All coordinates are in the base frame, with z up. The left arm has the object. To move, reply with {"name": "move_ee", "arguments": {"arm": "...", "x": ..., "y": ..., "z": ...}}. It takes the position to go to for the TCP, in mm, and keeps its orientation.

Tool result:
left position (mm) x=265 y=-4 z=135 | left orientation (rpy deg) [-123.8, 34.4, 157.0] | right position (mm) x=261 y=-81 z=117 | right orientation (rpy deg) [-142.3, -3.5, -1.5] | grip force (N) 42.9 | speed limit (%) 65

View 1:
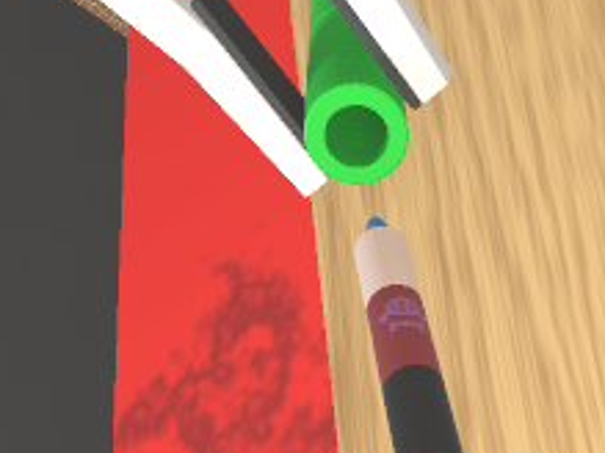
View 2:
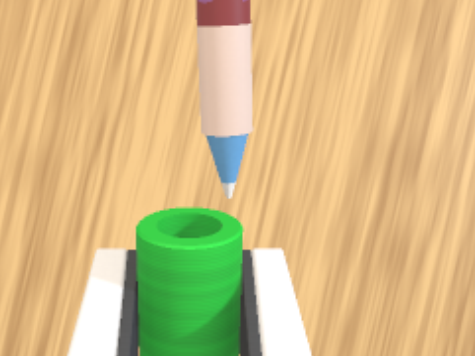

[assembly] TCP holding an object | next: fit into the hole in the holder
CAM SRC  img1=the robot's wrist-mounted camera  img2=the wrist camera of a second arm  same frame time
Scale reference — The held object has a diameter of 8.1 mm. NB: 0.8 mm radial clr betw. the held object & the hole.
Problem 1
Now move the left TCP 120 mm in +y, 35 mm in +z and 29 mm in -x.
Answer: {"name": "move_ee", "arguments": {"arm": "left", "x": 236, "y": 116, "z": 170}}
